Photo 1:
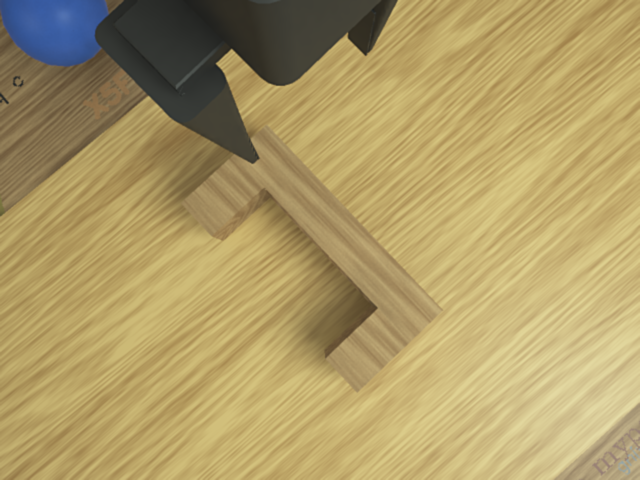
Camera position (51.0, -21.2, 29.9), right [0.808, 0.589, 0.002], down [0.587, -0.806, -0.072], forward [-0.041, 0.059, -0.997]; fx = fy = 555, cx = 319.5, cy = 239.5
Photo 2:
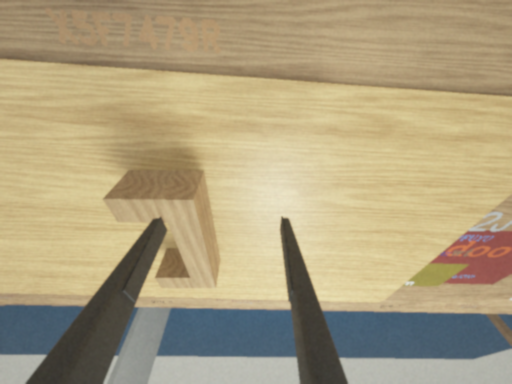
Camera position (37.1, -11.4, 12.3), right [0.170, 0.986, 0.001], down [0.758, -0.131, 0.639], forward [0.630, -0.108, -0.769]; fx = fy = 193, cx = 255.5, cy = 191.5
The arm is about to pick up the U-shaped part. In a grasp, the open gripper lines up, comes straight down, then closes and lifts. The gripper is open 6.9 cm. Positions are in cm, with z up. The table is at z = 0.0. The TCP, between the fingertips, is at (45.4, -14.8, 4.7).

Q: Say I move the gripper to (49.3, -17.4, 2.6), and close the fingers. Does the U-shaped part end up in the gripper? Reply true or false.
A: true

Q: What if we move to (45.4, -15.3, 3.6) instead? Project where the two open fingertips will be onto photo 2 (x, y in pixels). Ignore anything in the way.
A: (163, 212) and (270, 211)

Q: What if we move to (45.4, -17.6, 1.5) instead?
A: (144, 195) and (238, 195)

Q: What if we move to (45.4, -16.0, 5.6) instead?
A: (138, 238) and (260, 237)

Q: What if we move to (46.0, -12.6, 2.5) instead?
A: (209, 201) and (309, 201)

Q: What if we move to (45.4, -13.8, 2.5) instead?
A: (190, 197) and (292, 197)

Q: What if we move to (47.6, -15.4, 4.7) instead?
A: (171, 245) and (273, 245)

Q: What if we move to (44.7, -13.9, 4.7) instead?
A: (173, 213) and (294, 213)
